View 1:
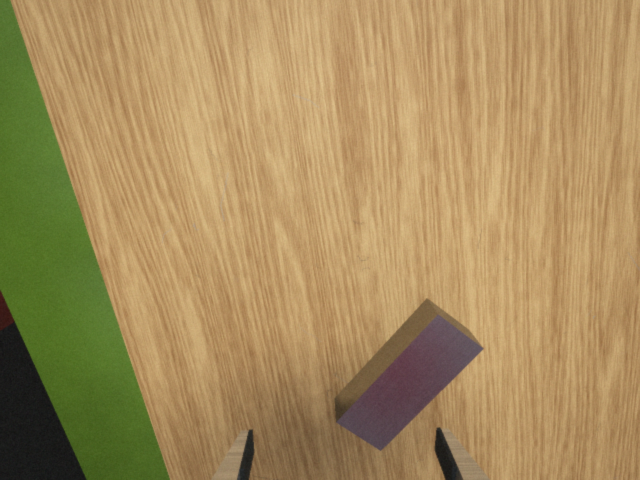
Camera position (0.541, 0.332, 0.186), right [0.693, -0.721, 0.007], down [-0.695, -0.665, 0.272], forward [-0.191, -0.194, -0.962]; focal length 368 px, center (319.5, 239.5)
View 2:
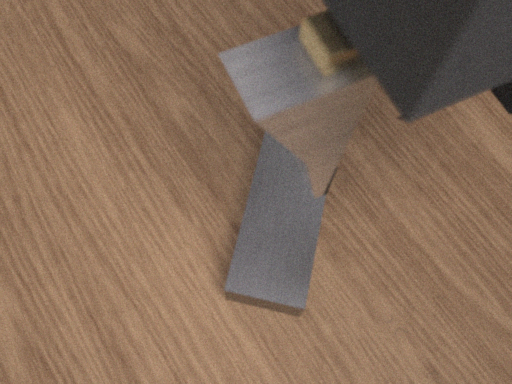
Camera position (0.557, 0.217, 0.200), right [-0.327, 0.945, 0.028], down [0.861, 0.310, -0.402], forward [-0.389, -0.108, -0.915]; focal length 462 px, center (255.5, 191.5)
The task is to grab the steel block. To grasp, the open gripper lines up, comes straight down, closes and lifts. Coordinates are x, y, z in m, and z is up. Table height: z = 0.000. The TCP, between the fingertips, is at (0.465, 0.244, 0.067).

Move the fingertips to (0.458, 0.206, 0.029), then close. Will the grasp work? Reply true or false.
false

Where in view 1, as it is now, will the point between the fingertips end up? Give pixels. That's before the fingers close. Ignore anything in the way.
(381, 430)

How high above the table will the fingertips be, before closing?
0.029 m
